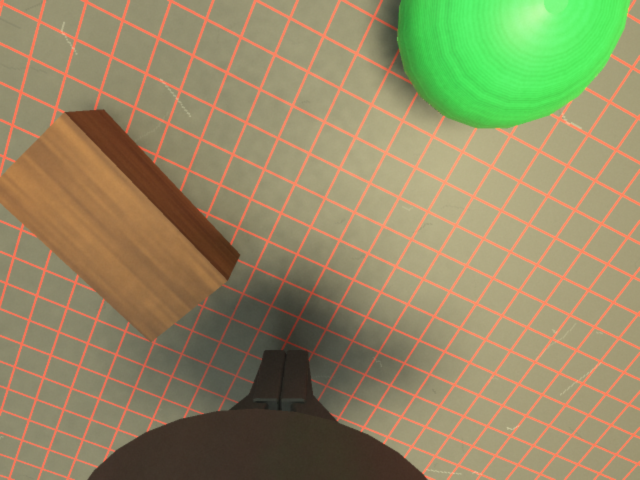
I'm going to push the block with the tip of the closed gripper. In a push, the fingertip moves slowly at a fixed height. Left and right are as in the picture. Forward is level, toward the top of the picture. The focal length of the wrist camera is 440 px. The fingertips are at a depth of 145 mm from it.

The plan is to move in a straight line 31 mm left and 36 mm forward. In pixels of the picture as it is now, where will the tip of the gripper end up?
[182, 271]

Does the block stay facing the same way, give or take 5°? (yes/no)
yes

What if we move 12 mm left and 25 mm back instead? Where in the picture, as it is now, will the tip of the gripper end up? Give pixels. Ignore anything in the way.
[252, 435]

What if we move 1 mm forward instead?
[286, 371]

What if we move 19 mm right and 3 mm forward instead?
[343, 366]
